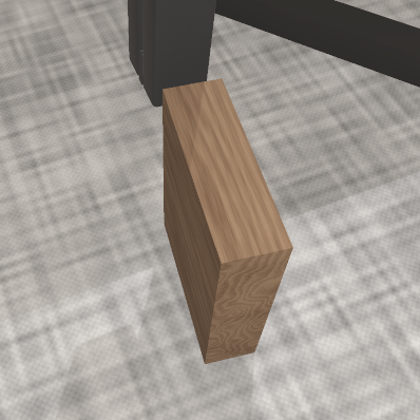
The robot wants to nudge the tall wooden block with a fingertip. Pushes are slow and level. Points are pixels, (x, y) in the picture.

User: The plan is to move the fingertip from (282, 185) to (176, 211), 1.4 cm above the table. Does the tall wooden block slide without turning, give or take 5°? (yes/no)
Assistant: no
